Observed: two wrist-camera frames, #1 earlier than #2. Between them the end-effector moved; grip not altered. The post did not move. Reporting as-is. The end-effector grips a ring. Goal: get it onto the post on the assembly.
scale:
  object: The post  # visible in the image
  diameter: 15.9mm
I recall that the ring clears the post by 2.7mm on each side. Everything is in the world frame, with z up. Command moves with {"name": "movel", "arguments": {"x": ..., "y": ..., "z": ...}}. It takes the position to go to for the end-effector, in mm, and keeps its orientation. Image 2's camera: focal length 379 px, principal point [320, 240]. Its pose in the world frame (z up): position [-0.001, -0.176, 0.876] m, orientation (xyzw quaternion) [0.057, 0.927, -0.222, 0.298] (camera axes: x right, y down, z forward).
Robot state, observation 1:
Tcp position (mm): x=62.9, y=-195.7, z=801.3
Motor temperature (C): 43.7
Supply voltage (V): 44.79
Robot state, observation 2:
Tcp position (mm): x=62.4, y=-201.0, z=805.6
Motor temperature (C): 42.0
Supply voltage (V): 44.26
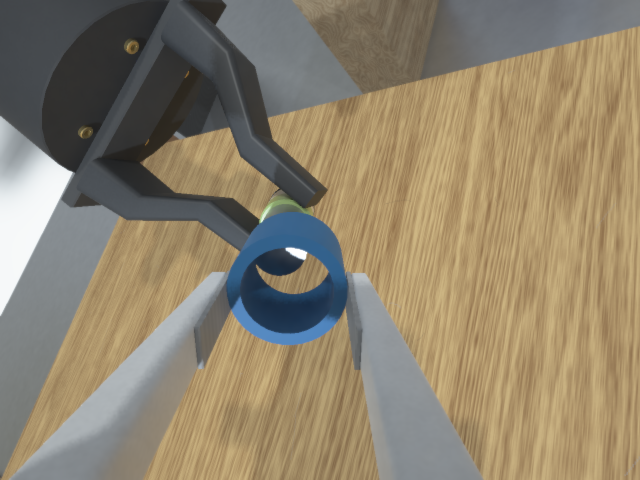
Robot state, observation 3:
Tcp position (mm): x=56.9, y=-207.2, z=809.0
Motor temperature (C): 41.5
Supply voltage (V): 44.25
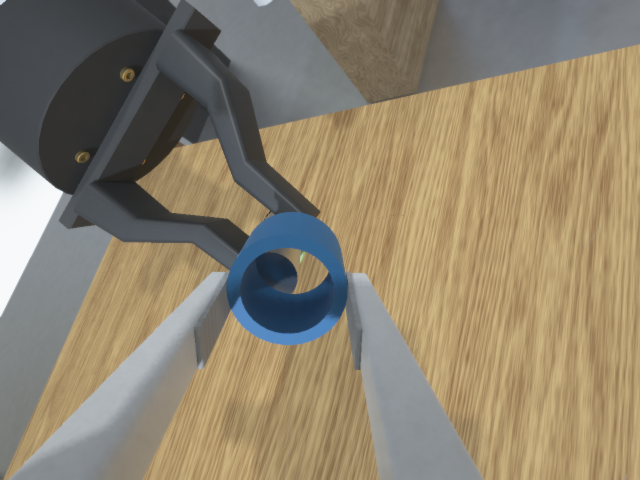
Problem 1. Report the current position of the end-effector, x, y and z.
x=56.9, y=-207.2, z=809.0
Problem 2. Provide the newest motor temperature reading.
41.5 C
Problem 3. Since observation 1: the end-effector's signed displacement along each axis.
x=-6.0, y=-11.5, z=7.7
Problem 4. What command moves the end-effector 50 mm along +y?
{"name": "movel", "arguments": {"x": 56.9, "y": -157.2, "z": 809.0}}
